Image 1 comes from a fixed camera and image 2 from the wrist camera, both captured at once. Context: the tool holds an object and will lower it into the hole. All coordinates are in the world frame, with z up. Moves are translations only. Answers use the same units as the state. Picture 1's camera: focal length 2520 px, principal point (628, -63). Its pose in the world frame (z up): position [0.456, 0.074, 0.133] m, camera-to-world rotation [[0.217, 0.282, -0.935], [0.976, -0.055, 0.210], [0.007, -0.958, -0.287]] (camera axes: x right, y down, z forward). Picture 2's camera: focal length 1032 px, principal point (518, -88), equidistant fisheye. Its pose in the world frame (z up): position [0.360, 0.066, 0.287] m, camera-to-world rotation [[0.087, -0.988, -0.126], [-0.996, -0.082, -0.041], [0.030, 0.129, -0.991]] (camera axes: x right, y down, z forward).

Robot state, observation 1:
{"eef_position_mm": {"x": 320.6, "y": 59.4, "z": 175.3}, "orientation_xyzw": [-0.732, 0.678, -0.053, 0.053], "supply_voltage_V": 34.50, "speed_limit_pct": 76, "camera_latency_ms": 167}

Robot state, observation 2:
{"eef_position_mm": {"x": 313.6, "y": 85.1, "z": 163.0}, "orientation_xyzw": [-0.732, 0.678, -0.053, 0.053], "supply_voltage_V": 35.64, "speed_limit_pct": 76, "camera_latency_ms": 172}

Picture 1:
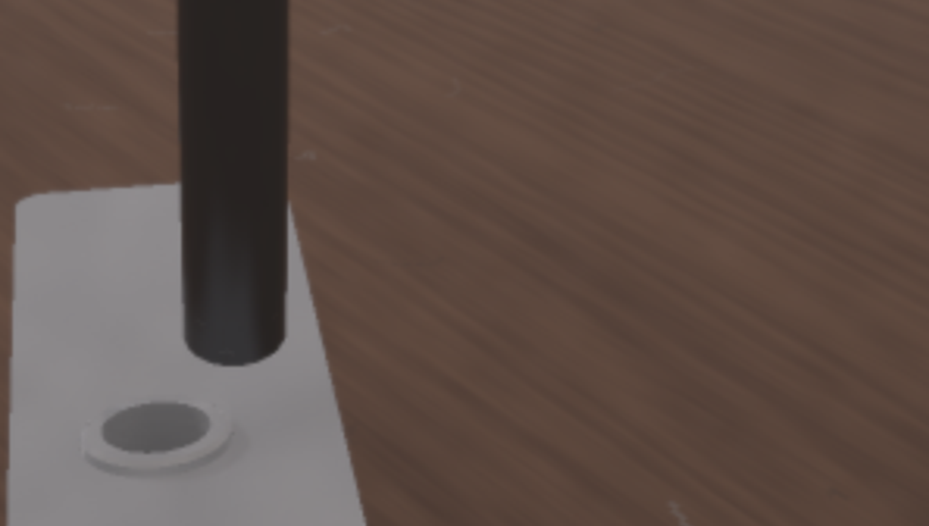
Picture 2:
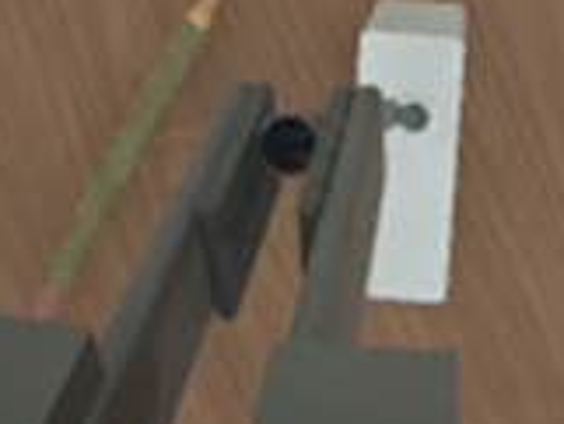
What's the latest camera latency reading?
172 ms
